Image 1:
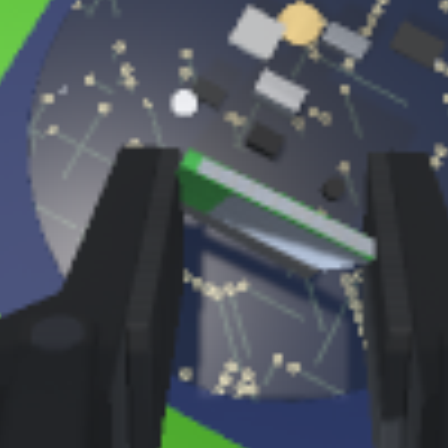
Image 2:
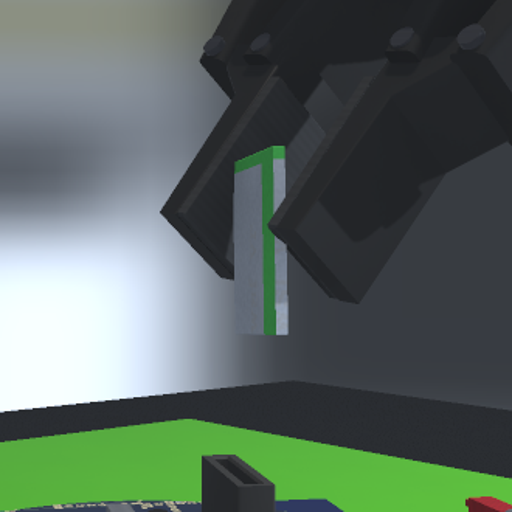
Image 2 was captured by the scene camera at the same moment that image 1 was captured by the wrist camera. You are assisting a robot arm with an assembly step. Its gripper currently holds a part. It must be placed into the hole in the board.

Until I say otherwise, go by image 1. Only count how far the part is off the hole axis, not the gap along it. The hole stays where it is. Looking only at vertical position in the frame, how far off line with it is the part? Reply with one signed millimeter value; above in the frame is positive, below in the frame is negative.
-4.4 mm
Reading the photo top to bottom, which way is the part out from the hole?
Toward the bottom
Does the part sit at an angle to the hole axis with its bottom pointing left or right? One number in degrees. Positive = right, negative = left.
-4
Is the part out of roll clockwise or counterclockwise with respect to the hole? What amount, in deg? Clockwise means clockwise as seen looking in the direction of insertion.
Counterclockwise, 3 degrees
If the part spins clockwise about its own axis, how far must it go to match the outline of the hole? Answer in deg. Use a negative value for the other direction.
3
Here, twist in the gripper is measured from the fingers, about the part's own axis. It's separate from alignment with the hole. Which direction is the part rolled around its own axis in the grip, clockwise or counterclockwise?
Clockwise
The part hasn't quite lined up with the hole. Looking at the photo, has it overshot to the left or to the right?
It has overshot to the left.
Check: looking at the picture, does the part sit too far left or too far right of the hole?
Too far left
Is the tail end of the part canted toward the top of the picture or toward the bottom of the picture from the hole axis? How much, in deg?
Down, 2 degrees
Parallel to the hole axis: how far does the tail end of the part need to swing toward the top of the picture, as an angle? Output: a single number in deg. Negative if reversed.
2
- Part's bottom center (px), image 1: (246, 224)
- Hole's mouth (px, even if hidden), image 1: (246, 212)
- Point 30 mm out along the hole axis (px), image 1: (259, 185)
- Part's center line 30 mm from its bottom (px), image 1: (280, 206)
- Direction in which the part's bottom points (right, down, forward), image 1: [-0.17, 0.23, 0.96]
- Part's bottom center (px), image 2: (260, 334)
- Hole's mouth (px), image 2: (236, 469)
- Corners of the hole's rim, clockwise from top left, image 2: (213, 456), (227, 456), (261, 483), (246, 483)
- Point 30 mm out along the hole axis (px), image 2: (236, 295)
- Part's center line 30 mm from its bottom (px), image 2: (257, 165)
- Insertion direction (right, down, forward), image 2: [0.00, 1.00, -0.06]
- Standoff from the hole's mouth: 2.30 cm
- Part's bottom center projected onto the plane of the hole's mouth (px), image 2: (260, 467)
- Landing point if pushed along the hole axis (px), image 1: (237, 241)
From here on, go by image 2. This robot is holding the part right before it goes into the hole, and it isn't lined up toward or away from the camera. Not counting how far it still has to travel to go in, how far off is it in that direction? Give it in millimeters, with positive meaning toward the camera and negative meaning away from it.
-2.0 mm
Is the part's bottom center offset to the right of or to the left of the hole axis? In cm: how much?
Right, 0.41 cm
